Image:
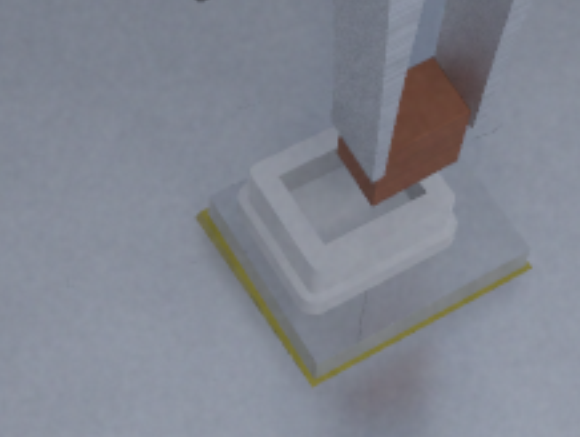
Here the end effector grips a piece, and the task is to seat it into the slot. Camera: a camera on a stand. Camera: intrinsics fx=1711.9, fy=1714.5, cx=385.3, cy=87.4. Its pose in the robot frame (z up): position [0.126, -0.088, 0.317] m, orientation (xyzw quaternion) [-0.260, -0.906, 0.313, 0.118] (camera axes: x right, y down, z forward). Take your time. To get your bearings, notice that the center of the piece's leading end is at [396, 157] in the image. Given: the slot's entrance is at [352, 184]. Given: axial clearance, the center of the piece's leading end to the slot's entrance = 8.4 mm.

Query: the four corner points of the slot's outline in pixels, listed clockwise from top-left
[278, 176], [380, 126], [427, 192], [324, 245]
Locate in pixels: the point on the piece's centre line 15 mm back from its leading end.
[403, 125]
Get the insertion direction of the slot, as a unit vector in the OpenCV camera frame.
[-0.11, 0.55, 0.83]
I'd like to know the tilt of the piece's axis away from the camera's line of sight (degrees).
25°
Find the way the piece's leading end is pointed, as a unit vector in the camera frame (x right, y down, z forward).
[-0.08, 0.46, 0.89]
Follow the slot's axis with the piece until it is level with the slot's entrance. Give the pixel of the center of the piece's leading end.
[392, 178]
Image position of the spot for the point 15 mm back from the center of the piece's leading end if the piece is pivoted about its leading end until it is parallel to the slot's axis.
[405, 118]
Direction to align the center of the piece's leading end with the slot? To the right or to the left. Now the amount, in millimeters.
left, 7.8 mm
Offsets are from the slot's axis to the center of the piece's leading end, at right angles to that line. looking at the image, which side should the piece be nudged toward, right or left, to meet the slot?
left
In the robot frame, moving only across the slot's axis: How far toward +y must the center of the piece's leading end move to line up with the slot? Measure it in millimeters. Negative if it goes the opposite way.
-2.7
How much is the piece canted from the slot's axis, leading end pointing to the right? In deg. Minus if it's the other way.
1
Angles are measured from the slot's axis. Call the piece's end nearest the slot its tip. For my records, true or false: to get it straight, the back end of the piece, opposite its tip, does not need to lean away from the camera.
False
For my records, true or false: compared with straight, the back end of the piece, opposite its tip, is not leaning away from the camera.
True
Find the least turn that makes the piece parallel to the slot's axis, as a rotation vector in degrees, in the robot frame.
[4, -5, 1]
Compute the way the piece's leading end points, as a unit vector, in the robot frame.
[-0.08, -0.19, -0.98]
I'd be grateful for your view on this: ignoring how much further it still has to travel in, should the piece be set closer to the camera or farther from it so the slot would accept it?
closer
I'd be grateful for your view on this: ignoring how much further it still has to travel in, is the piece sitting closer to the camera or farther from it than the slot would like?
farther
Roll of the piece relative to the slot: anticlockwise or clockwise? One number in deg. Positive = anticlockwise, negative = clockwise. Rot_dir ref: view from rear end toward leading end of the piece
0
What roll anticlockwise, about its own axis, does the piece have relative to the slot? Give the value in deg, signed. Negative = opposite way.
0
